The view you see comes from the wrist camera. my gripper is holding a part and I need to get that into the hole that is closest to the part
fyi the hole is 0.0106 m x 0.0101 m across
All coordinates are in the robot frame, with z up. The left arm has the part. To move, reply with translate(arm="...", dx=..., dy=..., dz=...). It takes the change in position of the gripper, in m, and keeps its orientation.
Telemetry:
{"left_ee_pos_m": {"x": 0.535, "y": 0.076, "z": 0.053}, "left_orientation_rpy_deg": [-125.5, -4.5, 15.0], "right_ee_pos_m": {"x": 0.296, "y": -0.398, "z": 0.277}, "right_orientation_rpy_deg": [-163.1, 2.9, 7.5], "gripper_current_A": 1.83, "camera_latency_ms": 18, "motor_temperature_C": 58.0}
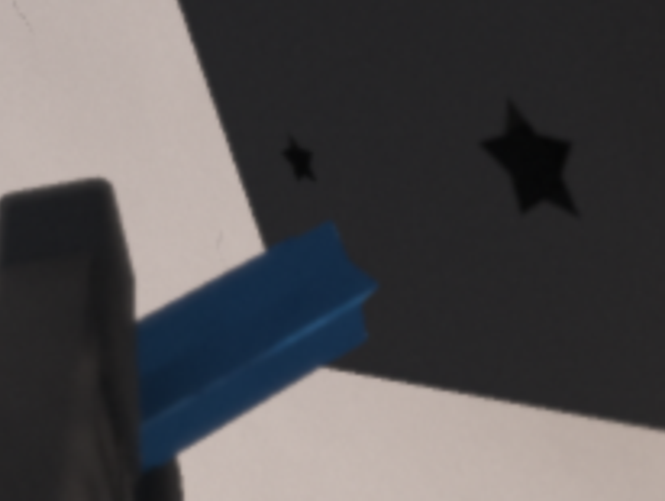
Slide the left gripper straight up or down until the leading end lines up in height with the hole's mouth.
translate(arm="left", dx=0.000, dy=0.000, dz=-0.021)
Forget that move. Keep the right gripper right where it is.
translate(arm="right", dx=0.000, dy=0.000, dz=0.000)
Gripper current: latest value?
1.83 A
